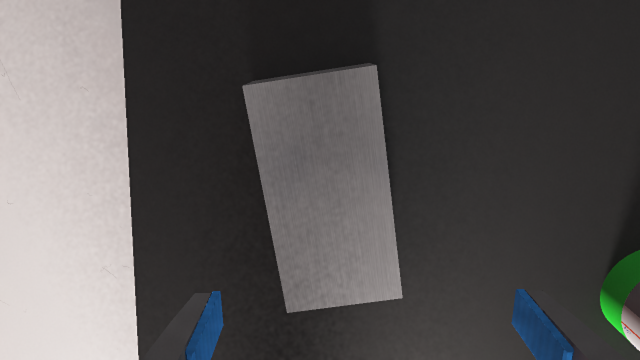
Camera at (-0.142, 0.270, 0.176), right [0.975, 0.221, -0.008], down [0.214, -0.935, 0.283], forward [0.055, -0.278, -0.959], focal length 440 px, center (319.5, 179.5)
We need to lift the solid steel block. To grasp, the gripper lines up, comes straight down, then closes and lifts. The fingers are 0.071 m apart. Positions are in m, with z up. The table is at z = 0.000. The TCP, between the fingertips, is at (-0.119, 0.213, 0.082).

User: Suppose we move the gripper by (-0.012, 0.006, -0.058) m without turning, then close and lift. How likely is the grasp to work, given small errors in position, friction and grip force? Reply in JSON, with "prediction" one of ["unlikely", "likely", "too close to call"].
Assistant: {"prediction": "too close to call"}

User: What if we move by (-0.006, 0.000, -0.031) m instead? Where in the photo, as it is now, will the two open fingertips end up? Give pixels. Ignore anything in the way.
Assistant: (226, 247) and (454, 246)
